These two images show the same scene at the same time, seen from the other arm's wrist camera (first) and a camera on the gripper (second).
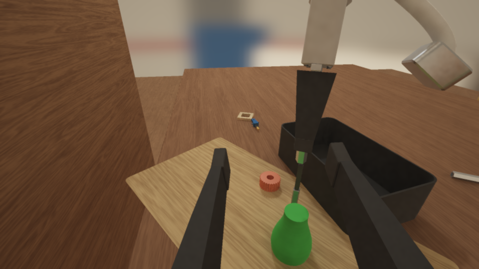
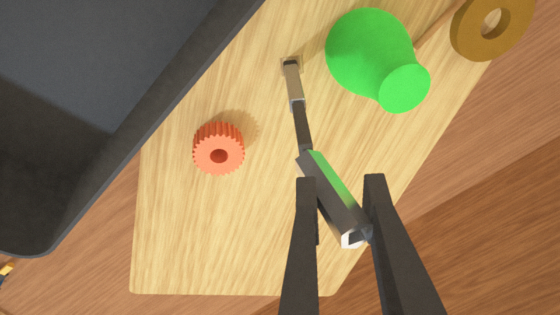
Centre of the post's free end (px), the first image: (301, 164)
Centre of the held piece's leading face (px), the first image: (300, 160)
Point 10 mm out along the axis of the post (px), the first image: (302, 157)
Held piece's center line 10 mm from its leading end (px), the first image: (301, 154)
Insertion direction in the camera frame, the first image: [-0.05, 0.92, 0.38]
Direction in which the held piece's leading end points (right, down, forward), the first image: [0.07, 0.80, 0.60]
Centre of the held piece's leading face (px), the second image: (307, 160)
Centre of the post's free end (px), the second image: (306, 151)
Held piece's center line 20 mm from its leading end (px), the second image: (327, 191)
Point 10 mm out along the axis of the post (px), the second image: (309, 166)
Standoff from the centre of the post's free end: 4.9 mm
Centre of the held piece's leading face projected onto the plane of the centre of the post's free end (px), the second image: (306, 153)
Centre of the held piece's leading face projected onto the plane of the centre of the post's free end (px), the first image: (300, 163)
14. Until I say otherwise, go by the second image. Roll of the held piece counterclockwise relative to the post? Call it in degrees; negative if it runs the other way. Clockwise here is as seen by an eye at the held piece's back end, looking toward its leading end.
0
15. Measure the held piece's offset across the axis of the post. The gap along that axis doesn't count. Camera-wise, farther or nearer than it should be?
Farther
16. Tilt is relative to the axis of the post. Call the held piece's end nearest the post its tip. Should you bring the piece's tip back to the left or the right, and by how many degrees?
The right, 16°
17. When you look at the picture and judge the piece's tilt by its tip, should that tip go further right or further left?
The tip should go further right.
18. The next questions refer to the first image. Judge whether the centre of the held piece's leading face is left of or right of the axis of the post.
Left
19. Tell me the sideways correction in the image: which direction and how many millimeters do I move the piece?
Right, 1.2 mm
